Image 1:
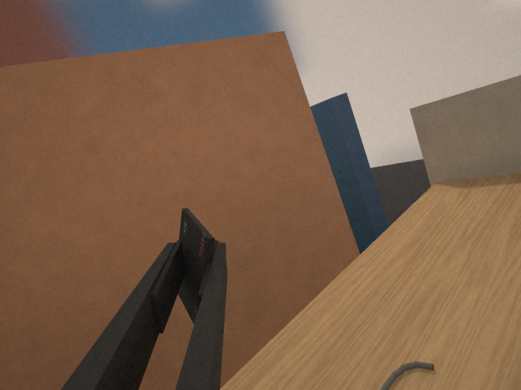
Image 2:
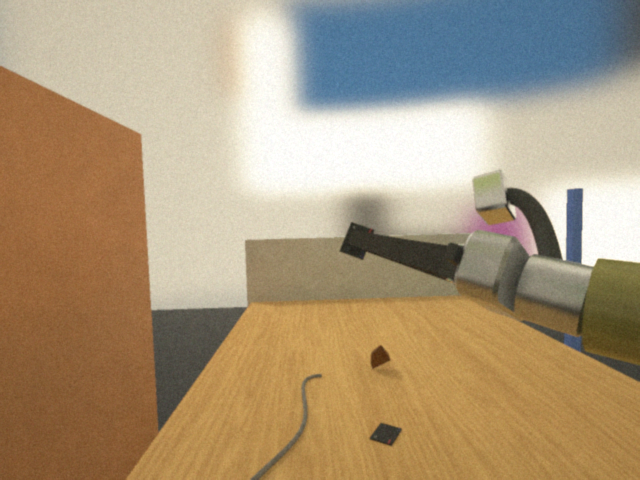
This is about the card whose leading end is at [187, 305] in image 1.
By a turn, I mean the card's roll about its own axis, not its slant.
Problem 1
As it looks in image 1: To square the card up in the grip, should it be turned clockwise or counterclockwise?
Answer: Clockwise
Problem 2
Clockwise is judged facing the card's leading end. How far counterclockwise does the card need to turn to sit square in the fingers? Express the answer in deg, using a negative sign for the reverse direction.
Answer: 32
